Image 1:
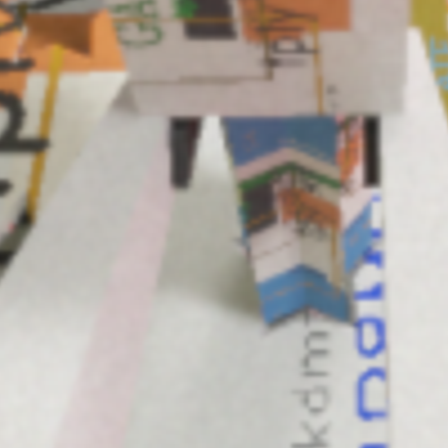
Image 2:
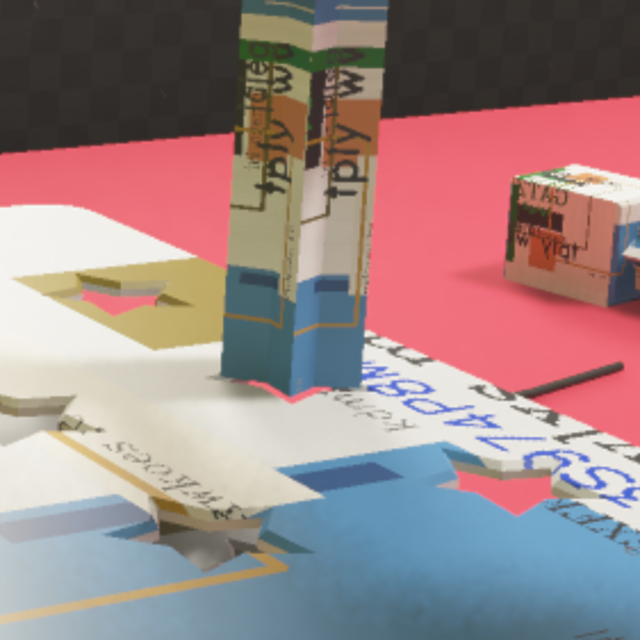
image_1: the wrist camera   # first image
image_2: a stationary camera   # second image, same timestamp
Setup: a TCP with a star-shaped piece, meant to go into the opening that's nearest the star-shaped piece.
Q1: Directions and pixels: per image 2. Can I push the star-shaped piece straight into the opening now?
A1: Yes. It's lined up and straight, so slide it straight in.
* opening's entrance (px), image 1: [309, 264]
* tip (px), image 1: [307, 265]
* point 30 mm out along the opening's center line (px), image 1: [299, 169]
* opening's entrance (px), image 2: [291, 376]
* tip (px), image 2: [290, 375]
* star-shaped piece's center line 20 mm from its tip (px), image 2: [300, 224]
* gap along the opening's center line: 0.2 mm
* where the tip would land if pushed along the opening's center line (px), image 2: [290, 376]
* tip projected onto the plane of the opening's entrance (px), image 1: [307, 265]

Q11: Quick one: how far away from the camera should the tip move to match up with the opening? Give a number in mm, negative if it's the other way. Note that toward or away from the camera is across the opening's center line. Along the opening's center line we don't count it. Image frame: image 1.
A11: +0.2
